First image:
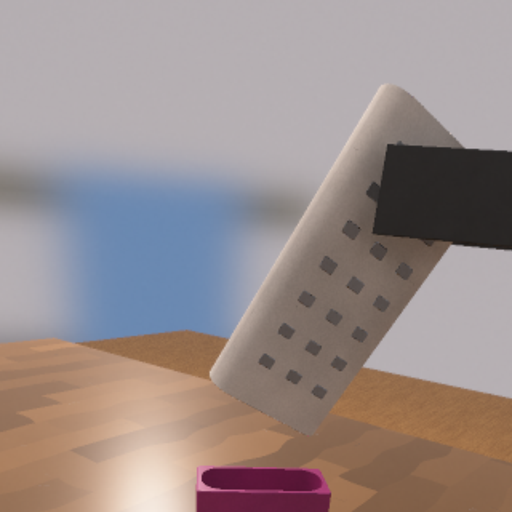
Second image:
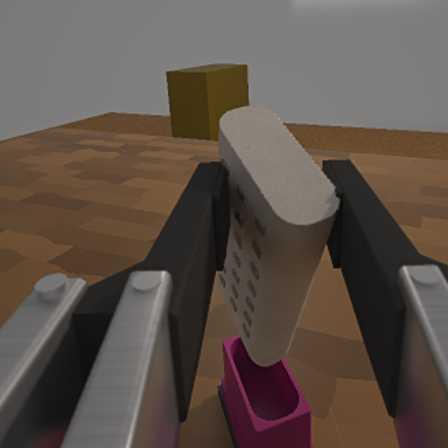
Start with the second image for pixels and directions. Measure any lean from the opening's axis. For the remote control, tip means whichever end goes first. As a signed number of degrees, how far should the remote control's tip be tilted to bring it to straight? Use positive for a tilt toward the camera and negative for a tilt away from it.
+28°
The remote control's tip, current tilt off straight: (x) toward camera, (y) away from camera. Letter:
y
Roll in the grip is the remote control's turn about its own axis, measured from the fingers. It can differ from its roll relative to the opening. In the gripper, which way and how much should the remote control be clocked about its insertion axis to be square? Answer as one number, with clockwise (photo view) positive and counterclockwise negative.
27°
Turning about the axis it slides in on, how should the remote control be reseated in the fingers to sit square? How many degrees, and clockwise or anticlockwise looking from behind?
27 degrees clockwise
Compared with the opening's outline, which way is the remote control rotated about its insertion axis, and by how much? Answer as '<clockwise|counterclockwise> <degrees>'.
counterclockwise 8
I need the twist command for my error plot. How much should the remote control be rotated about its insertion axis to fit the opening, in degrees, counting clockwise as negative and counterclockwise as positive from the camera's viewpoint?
-8°
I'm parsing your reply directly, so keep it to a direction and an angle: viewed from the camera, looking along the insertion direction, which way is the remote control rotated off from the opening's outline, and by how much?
counterclockwise 8°
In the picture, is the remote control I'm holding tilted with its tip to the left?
Yes
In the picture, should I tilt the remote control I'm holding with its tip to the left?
No
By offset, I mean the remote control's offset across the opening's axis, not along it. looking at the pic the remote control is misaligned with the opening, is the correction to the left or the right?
to the right
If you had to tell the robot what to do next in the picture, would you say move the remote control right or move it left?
I'd say move it right.
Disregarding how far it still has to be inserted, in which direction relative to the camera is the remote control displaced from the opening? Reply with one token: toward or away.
away
